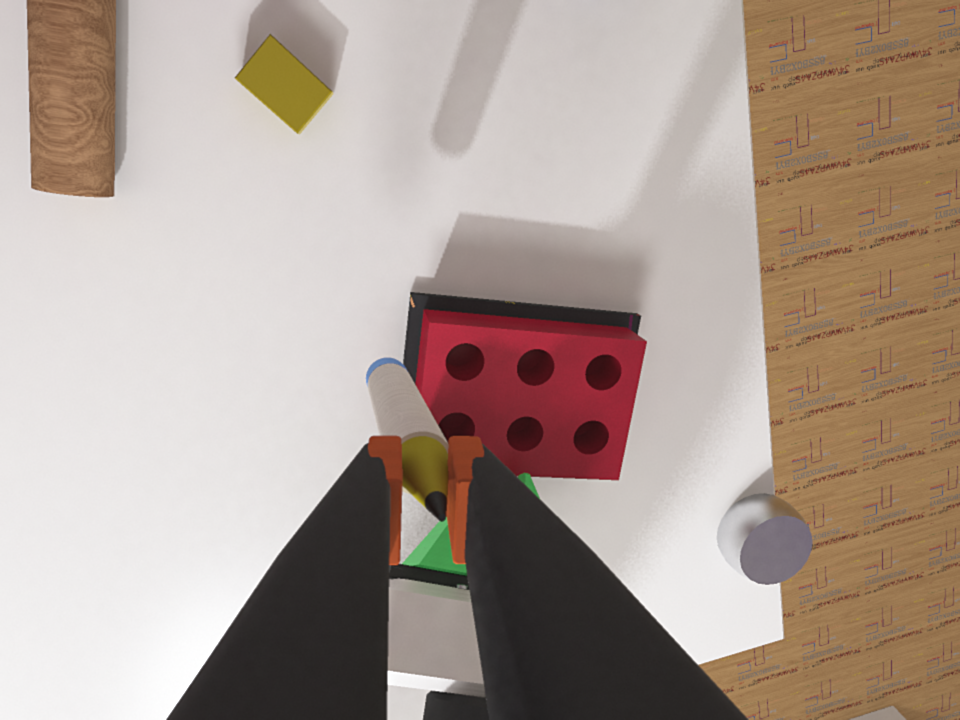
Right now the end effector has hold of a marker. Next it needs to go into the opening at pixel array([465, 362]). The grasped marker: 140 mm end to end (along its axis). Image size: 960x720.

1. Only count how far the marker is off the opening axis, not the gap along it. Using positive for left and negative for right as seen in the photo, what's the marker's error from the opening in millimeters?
+33 mm
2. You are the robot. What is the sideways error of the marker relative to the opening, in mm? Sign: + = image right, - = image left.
-33 mm
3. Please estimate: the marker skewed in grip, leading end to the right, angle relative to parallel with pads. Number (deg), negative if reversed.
-5
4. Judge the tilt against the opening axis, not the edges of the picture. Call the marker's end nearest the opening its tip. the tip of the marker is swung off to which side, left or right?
left
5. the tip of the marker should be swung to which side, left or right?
right
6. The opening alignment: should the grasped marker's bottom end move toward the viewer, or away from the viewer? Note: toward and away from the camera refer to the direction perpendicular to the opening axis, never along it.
away
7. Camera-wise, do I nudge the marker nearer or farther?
farther
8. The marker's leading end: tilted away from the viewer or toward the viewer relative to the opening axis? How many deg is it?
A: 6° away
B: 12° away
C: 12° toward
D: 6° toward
A
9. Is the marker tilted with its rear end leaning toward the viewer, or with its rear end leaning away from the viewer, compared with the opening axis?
toward
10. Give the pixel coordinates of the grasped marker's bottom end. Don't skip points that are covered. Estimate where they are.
[386, 377]
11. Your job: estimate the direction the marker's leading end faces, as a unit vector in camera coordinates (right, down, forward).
[-0.21, -0.18, 0.96]
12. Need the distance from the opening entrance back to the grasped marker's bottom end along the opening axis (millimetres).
30 mm
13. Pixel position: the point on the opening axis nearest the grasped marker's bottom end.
[476, 383]
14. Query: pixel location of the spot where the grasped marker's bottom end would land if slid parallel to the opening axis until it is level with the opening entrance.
[383, 356]
